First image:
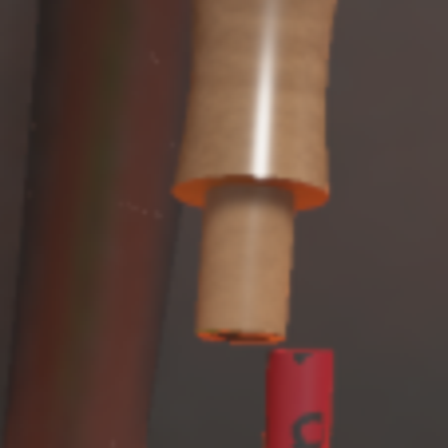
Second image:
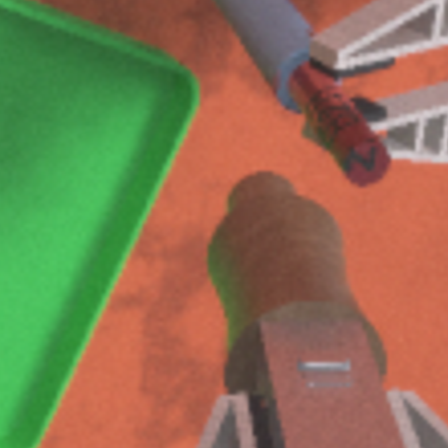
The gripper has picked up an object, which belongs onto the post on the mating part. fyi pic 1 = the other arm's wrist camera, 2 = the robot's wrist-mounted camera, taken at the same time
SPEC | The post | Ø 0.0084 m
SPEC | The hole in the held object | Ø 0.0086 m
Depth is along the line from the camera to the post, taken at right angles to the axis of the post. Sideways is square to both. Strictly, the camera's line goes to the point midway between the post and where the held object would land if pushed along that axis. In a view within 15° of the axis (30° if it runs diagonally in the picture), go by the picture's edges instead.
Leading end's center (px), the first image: (239, 337)
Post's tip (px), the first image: (300, 350)
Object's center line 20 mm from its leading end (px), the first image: (250, 193)
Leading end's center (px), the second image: (262, 205)
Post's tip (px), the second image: (367, 164)
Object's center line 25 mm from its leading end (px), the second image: (279, 272)
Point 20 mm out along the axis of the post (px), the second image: (406, 219)
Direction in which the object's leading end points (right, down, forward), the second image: [-0.02, -0.58, 0.82]
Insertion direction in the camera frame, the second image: [-0.16, -0.62, 0.77]
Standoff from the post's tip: 1.0 mm
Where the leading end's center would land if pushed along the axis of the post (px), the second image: (260, 202)
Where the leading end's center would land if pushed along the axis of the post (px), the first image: (239, 345)

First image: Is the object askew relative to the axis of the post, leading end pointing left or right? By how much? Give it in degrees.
Left, 2 deg

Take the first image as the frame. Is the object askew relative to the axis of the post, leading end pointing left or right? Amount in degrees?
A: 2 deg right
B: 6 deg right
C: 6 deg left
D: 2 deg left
D

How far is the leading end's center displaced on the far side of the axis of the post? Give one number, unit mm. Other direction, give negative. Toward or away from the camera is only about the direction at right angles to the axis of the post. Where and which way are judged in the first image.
17.5

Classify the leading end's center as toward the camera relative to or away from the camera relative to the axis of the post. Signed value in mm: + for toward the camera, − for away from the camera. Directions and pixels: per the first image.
-17.5

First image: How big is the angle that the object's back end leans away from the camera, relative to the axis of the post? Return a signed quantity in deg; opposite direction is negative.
9

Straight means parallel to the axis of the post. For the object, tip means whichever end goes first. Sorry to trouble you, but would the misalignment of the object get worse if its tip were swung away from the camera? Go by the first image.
No

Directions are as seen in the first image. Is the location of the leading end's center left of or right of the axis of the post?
Left

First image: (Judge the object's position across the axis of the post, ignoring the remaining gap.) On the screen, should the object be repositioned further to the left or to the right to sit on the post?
It should be repositioned further to the right.

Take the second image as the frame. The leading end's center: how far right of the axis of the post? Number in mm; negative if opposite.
-18.6
